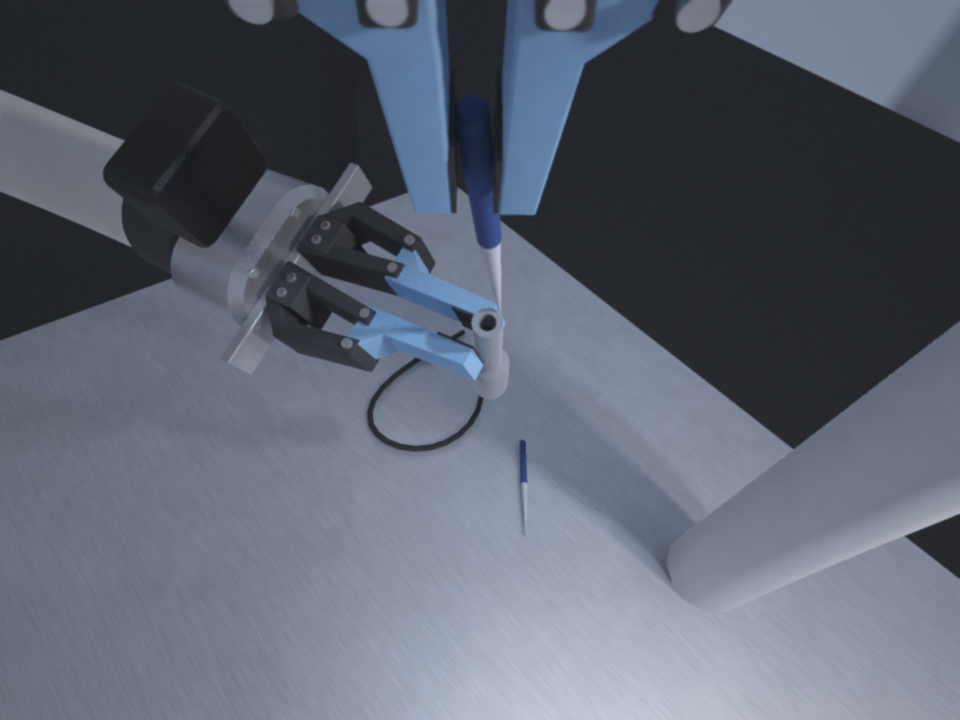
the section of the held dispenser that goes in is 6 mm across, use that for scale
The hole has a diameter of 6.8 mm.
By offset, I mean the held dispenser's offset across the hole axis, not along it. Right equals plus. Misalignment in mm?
4.4 mm

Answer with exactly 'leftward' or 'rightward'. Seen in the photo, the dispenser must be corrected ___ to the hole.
leftward

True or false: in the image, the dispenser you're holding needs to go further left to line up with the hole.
True

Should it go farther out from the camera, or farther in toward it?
Farther in toward the camera, 4.6 mm.

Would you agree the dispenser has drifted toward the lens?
No

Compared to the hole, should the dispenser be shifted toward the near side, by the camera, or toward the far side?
Toward the near side, 4.6 mm.

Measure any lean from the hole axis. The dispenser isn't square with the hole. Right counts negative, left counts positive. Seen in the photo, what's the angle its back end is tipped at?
3.4°

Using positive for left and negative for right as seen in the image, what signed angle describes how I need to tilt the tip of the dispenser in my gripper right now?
3.4°
